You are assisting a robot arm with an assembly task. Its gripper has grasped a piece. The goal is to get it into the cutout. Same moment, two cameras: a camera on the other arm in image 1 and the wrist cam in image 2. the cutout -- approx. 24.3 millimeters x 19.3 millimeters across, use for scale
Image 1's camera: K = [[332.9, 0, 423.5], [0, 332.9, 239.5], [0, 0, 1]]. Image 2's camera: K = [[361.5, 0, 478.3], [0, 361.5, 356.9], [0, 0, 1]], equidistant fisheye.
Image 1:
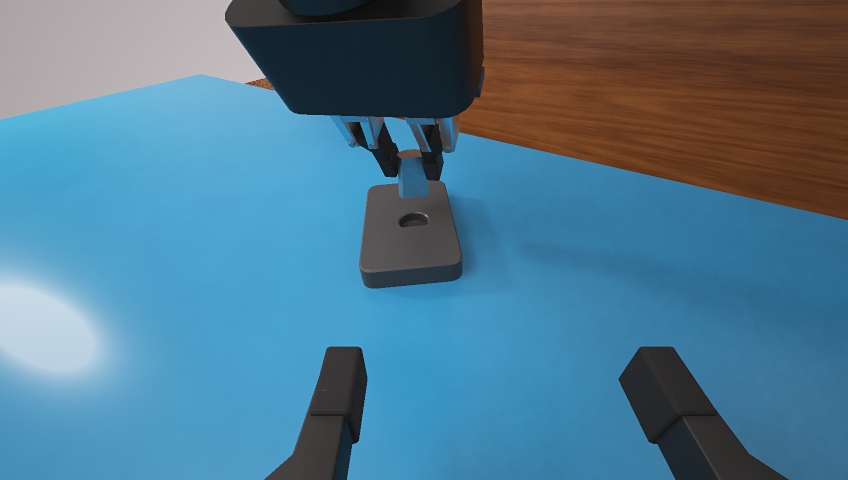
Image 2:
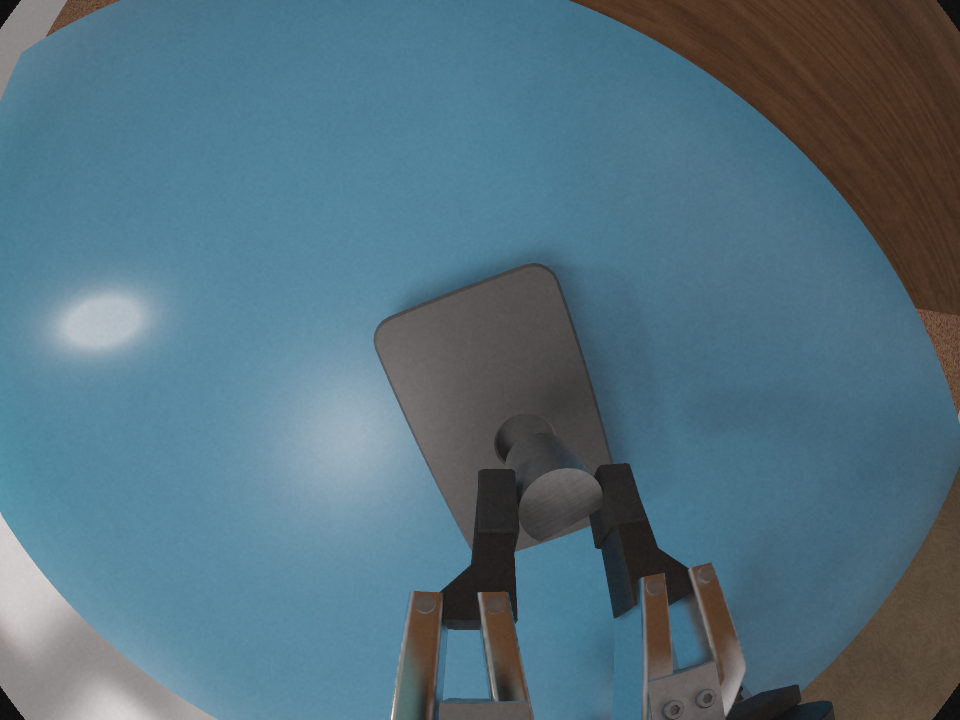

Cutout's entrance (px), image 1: (413, 220)
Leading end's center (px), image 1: (413, 193)
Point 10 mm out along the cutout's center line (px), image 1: (412, 210)
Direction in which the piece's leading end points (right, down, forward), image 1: [0.00, 0.83, 0.55]
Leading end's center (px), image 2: (538, 464)
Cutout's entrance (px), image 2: (525, 443)
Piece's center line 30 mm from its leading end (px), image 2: (560, 504)
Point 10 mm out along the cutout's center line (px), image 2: (529, 453)
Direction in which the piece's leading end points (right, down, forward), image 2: [-0.04, -0.09, 1.00]
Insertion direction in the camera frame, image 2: [-0.01, -0.19, 0.98]
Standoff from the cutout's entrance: 25 mm
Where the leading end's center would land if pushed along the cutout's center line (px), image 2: (529, 436)
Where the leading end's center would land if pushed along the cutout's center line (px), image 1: (416, 218)
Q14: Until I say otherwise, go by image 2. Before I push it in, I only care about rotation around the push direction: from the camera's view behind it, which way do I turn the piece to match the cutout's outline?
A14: Clockwise
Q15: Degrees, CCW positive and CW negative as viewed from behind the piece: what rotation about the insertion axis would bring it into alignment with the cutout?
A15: -9°
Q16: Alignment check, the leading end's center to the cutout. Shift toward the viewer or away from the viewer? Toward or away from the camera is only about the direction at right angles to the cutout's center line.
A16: Away
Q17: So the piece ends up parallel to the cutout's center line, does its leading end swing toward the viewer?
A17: Yes
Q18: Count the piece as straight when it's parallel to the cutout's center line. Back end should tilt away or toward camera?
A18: away
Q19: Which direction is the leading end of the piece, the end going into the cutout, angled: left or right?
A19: left
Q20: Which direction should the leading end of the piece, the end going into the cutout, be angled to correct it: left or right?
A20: right
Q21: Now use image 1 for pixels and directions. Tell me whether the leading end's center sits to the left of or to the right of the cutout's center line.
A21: Right
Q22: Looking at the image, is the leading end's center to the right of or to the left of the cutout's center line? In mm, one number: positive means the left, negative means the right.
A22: -2
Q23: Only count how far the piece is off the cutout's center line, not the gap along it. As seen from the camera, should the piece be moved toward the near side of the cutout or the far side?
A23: near
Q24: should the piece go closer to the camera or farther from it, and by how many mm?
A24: closer to the camera, 2 mm
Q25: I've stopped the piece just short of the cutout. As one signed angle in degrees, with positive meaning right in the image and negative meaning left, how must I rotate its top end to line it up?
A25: -4°
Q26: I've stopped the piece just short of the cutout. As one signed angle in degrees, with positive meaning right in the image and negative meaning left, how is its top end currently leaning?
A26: 4°
